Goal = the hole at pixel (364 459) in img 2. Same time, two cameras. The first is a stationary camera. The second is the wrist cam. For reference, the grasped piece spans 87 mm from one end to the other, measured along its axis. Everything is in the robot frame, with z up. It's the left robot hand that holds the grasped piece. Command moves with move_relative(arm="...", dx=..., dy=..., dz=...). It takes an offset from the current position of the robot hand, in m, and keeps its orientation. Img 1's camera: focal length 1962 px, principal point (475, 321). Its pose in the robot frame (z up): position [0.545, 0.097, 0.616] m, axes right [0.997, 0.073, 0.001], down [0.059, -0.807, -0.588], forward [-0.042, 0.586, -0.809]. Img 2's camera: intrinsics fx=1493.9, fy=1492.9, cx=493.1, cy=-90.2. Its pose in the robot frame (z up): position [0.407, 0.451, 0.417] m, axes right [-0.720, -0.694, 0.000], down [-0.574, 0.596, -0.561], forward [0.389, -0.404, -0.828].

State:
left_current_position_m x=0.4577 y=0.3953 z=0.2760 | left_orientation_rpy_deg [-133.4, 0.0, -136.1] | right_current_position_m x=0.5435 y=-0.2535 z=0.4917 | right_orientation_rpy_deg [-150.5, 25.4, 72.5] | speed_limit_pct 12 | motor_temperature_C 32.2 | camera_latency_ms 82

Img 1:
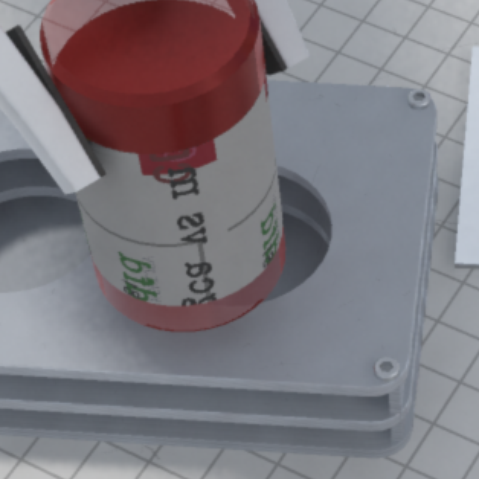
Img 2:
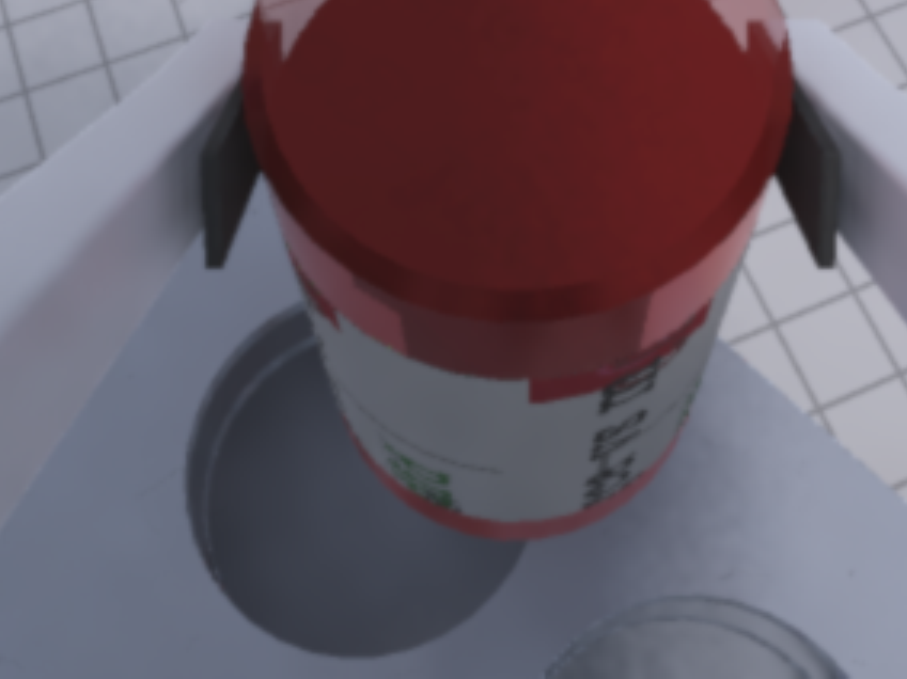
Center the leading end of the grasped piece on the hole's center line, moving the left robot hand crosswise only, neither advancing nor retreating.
move_relative(arm="left", dx=0.0079, dy=0.0221, dz=0.0000)

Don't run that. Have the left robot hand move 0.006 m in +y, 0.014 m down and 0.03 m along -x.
move_relative(arm="left", dx=-0.0300, dy=0.0060, dz=-0.0140)

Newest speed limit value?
12%
